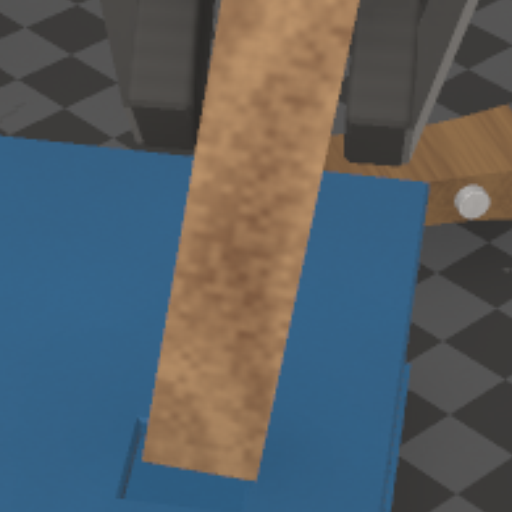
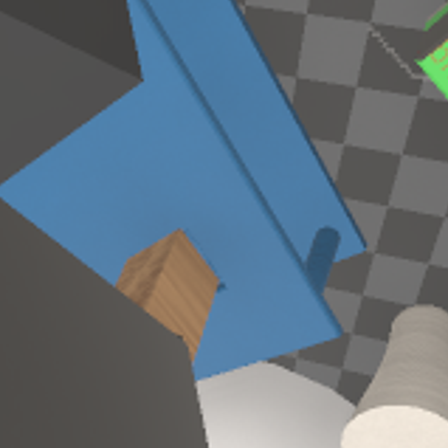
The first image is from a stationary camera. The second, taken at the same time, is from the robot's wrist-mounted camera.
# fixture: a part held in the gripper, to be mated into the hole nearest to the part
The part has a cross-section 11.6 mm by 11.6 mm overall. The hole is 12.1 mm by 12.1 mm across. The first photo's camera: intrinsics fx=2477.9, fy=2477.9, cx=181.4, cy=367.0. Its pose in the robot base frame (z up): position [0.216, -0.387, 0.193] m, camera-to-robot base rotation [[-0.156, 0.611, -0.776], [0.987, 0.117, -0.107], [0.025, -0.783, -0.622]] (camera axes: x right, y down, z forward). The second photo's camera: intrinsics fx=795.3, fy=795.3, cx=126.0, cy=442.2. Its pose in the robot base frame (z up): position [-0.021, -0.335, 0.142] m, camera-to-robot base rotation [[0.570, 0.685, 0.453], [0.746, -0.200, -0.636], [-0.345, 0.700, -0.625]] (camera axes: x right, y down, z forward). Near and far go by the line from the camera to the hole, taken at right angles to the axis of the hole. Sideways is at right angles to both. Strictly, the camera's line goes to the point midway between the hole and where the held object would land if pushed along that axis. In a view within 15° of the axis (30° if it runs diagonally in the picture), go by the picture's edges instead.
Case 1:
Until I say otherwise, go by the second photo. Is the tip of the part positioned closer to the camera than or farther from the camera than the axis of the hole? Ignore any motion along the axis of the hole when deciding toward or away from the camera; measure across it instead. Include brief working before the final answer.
The second photo: tip at (174, 267), hole at (178, 272)
The first photo: tip at (203, 439), hole at (189, 464)
Let g be the gap along the axis, d the offset away from the second photo's camera, and s the offset to the right in the second photo
s ≈ -1.1 mm
In the second photo it looks -0.4 mm out along the axis: 0.63 g + 0.78 d = -0.4
In the first photo it looks 2.6 mm out along the axis: 0.76 g - 0.27 d - 0.59 s = 2.6
Solving: g = 1.9 mm, d = -2.0 mm
=> closer
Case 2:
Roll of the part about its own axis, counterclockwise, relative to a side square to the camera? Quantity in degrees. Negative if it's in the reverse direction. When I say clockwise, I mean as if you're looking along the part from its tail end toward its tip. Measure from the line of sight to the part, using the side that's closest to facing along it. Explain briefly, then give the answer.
Across its tip, its midline runs from (157, 245) to (190, 289)
Square to the camera, that would run from (147, 256) to (201, 278)
So it's rolled about 34° clockwise
=> -34
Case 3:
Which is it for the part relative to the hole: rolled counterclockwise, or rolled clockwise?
counterclockwise
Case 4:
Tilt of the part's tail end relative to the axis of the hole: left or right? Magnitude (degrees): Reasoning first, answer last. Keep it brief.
Tip at (174, 267)
10 mm back along its center line: (161, 299)
If it were straight, that would be at (155, 301)
The difference has a component of 4.1 px right
At about 6.07 px/mm, that's 4.1 / 6.07 = 0.7 mm
Its tail end leans asin(0.7 / 10) = 4° that way, so its tip points left
=> 4° right
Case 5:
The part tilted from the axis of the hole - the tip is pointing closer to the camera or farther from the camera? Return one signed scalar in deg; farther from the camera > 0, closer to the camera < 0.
5
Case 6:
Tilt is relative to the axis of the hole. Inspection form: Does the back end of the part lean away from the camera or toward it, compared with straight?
The back end leans 5° toward the camera.
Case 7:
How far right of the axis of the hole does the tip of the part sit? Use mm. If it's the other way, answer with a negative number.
-1.1
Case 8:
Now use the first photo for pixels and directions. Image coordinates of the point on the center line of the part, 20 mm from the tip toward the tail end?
(233, 284)
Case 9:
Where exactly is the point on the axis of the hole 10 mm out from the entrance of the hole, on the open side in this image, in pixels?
(192, 387)
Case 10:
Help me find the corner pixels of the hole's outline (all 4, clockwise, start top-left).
(140, 419), (257, 433), (241, 510), (120, 496)
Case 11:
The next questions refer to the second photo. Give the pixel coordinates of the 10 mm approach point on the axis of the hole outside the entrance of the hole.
(160, 306)
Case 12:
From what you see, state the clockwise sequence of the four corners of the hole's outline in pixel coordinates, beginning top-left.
(133, 257), (187, 232), (224, 287), (170, 309)
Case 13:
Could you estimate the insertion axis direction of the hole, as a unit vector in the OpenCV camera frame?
[0.34, -0.70, 0.62]
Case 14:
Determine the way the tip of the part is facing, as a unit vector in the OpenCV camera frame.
[0.25, -0.68, 0.69]
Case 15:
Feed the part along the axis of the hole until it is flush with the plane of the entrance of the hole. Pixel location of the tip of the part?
(177, 261)
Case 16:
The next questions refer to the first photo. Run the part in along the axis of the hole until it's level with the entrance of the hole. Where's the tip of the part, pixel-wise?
(203, 452)
